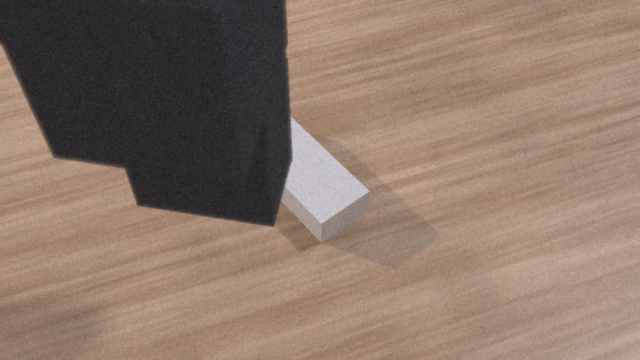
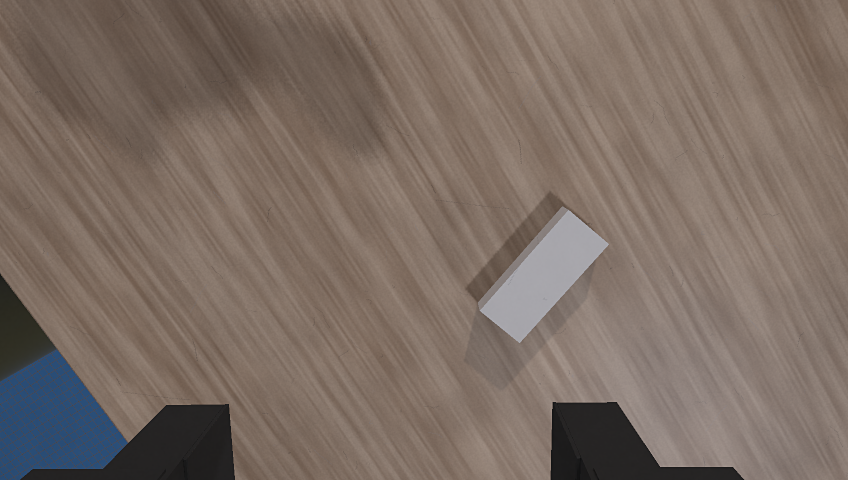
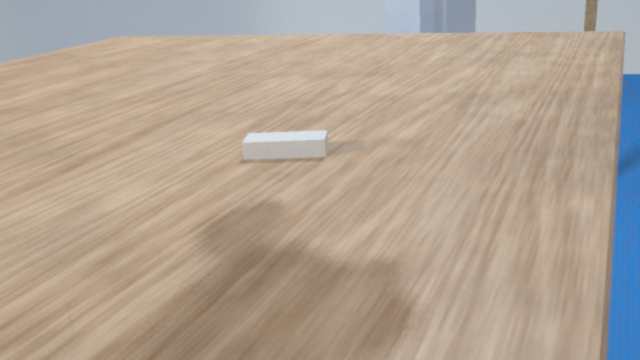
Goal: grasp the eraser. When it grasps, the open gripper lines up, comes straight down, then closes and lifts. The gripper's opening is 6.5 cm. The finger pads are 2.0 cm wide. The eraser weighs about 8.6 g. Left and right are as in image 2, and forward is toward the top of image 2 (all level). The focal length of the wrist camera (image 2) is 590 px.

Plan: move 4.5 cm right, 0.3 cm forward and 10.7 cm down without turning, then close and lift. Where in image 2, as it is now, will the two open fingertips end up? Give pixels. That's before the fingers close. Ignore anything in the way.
(445, 294) and (616, 292)

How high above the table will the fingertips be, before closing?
0.7 cm

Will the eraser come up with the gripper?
Yes.

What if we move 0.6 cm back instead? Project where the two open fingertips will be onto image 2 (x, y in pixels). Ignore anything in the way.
(234, 476) and (549, 475)

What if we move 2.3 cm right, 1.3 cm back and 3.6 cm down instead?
(364, 422) and (607, 421)

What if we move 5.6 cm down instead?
(296, 349) and (515, 348)

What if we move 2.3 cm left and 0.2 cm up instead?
(119, 451) and (439, 450)

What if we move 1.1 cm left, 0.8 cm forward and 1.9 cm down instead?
(209, 376) and (487, 374)

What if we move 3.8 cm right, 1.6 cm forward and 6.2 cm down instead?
(424, 293) and (640, 291)
